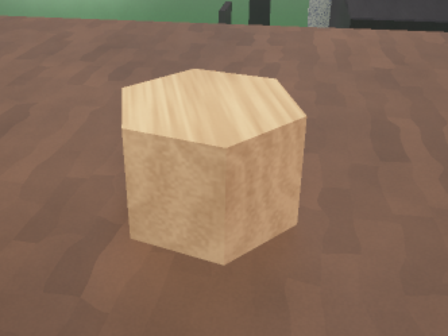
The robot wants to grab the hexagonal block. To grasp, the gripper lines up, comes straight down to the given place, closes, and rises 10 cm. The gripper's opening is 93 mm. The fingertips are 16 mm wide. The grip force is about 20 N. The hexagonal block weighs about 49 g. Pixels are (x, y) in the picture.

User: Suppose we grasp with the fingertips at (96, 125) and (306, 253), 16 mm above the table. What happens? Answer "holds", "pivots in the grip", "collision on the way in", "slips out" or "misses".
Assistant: holds
